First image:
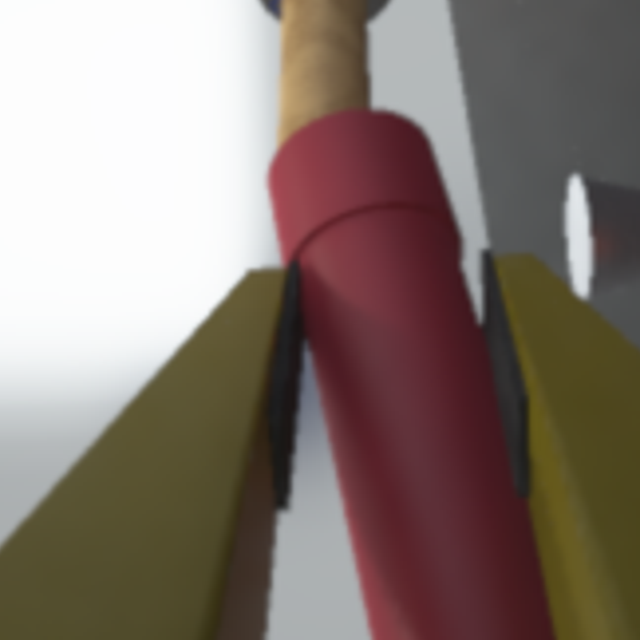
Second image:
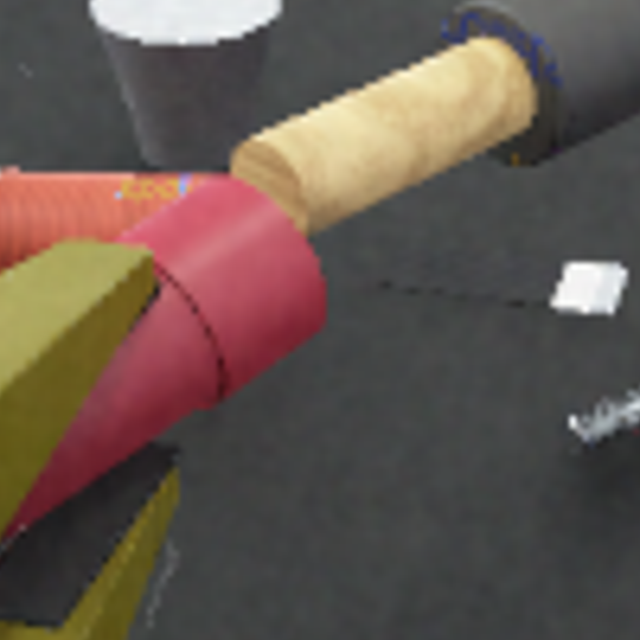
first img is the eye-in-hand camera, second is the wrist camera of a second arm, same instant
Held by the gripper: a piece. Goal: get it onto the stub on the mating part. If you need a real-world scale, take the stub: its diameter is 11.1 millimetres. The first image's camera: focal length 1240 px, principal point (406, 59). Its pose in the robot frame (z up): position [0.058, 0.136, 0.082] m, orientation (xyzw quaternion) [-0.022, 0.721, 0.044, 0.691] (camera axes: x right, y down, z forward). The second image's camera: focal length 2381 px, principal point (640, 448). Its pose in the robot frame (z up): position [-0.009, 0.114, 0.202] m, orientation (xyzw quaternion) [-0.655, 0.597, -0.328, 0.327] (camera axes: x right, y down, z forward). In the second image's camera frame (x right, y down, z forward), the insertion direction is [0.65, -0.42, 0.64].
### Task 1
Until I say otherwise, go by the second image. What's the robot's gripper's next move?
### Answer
Swing the piece's tail end 8° toward the top of the picture and 6° nearer to the camera, pivoting on its leading end. Shift the piece 5.3 mm toward the top of the picture and 2.2 mm further from the camera. Then guide it straight on.
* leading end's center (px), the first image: (351, 168)
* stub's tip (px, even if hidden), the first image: (325, 164)
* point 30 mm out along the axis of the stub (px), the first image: (325, 392)
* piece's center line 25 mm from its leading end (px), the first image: (400, 360)
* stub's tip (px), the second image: (269, 192)
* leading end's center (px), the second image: (263, 255)
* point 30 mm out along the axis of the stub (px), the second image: (24, 305)
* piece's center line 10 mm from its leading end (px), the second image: (187, 308)
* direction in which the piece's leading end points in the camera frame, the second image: [0.64, -0.55, 0.54]
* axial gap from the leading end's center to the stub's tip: 5.5 mm
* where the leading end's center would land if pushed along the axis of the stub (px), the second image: (304, 235)
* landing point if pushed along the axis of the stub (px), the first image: (350, 132)
